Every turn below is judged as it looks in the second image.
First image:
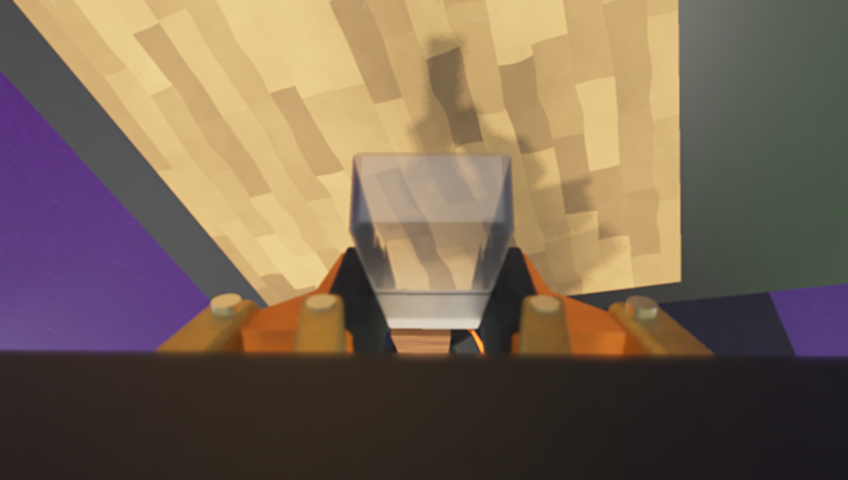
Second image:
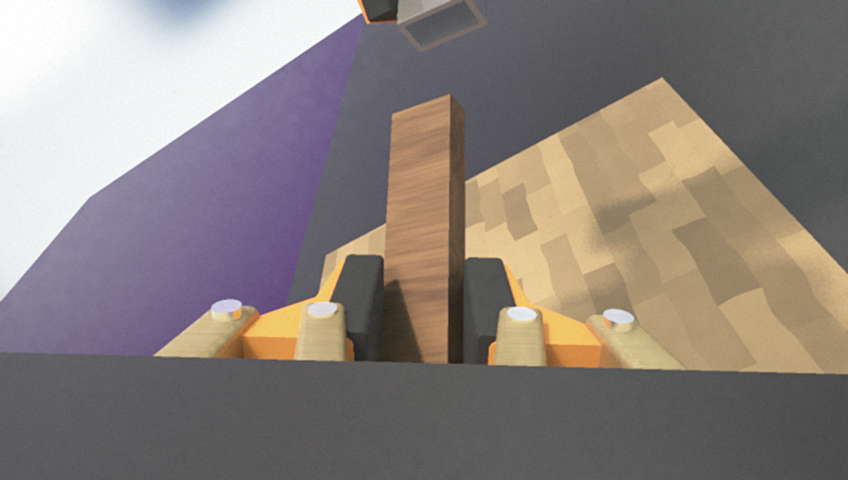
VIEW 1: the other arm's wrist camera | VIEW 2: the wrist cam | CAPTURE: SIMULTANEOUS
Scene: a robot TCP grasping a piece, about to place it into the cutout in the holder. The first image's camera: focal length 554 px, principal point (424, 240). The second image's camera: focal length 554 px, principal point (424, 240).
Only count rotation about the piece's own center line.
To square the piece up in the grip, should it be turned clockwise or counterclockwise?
clockwise
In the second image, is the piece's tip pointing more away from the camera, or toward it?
away
